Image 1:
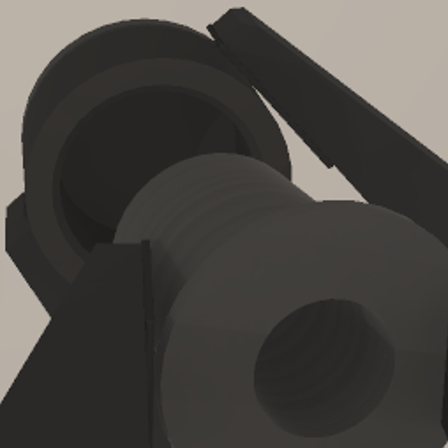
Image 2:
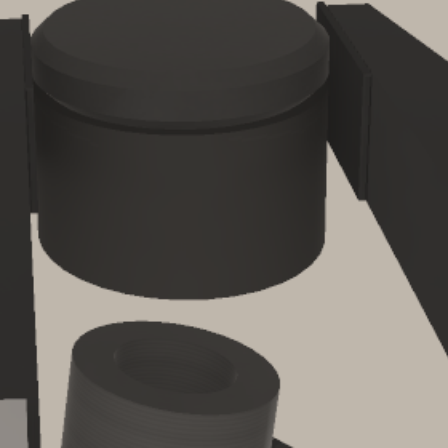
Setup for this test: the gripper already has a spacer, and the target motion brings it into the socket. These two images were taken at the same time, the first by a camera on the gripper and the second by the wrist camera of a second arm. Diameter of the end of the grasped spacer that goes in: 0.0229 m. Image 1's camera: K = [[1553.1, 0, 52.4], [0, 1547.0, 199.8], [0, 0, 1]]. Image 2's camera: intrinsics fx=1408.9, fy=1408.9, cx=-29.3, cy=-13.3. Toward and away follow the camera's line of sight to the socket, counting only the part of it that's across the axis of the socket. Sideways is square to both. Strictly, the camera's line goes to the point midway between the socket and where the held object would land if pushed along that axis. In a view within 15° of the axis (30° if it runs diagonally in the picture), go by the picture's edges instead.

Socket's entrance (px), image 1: [158, 188]
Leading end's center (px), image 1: [212, 253]
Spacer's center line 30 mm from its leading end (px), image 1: [316, 360]
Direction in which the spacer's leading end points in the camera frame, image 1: [-0.22, -0.30, 0.93]
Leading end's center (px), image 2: [175, 364]
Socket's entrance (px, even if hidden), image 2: [179, 228]
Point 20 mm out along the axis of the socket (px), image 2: [181, 384]
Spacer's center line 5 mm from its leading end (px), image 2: [169, 406]
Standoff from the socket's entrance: 14.0 mm
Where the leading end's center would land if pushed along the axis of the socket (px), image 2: [173, 251]
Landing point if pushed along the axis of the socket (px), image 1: [196, 212]

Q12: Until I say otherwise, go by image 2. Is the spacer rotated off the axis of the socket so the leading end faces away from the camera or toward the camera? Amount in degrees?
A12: Away, 7.9°

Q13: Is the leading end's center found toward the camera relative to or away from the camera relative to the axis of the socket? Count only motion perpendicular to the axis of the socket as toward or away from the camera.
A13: Toward
